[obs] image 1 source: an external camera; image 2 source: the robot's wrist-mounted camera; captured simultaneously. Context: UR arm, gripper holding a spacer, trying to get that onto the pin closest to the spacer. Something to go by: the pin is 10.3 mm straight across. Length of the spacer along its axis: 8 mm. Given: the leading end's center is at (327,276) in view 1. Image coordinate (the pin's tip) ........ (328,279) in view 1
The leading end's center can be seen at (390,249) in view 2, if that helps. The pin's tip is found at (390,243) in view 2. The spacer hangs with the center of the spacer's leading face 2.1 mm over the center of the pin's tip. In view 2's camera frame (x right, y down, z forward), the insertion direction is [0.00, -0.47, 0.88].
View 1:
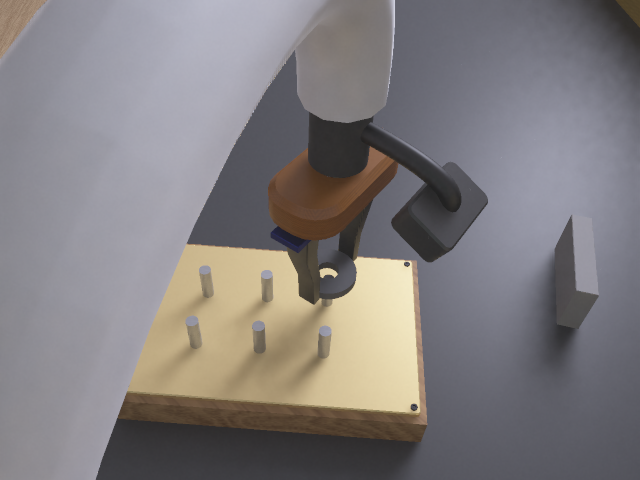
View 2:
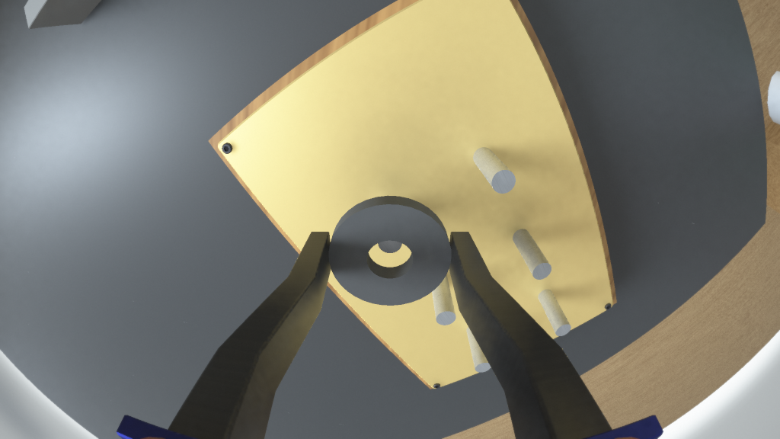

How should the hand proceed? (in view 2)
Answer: It's lined up and straight, so guide it straight on.
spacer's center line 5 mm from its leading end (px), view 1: (327,272)
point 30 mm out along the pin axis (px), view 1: (330,256)
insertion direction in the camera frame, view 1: [-0.04, 0.68, 0.73]
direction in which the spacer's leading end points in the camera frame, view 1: [-0.04, 0.68, 0.73]
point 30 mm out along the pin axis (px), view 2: (389,288)
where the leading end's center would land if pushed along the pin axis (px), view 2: (390,246)
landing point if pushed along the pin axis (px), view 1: (327,278)
